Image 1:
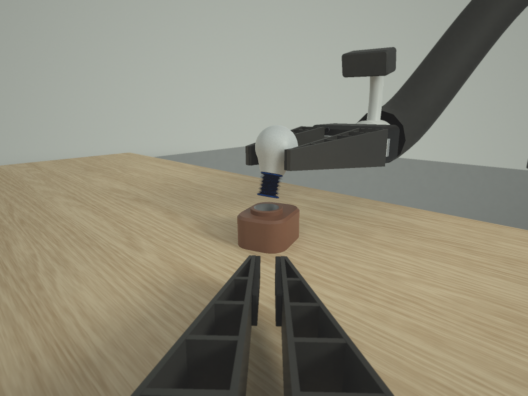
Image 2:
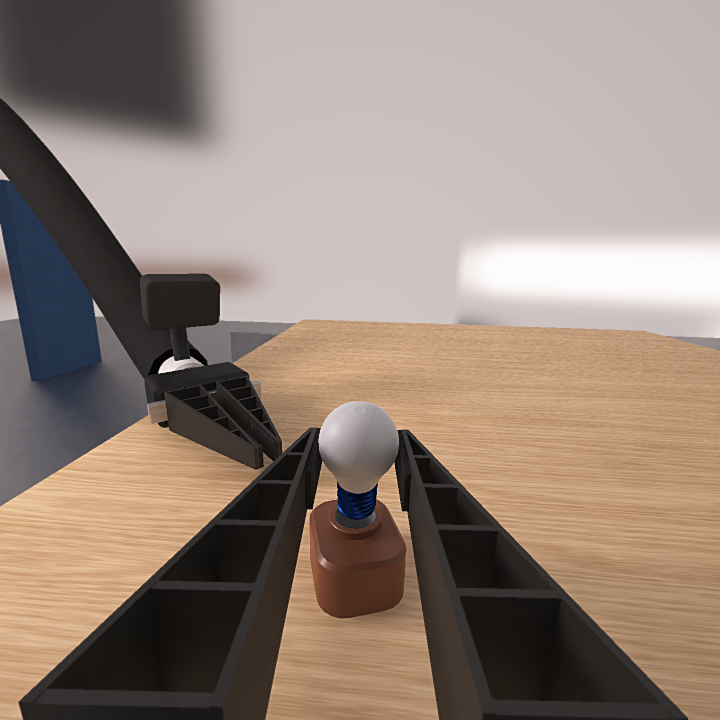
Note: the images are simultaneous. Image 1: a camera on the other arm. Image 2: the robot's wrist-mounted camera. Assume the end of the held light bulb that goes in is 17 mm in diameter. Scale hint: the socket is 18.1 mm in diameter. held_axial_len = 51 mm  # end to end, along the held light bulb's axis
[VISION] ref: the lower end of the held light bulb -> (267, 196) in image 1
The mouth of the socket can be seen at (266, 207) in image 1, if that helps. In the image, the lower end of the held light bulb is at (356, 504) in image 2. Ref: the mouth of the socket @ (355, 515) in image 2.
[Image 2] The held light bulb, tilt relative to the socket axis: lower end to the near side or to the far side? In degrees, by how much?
Far side, 16.9°
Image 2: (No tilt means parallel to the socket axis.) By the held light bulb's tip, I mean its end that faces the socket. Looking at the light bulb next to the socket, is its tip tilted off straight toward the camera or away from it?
Its tip is tilted off away from the camera.
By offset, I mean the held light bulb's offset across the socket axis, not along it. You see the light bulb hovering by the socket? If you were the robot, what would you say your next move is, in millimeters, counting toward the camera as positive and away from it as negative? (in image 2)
-2.3 mm
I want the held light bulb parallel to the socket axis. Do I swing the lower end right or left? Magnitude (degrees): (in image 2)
Right, 0.4°
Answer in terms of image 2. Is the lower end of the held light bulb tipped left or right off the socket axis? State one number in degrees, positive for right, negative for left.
-0.4
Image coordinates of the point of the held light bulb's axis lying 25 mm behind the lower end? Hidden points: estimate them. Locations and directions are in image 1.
(273, 162)
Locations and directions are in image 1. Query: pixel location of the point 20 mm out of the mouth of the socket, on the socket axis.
(266, 179)
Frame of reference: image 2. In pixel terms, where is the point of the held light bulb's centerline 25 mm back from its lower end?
(358, 462)
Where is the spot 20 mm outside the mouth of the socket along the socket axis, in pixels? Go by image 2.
(356, 474)
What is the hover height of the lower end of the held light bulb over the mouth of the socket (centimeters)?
0.72 cm
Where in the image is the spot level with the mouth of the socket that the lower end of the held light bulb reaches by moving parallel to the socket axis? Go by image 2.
(356, 518)
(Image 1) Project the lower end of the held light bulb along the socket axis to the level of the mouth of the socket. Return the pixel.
(267, 206)
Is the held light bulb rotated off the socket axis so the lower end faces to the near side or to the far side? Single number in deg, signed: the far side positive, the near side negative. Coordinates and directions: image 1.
-13.4
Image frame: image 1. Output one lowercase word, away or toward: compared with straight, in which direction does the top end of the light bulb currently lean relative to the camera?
away
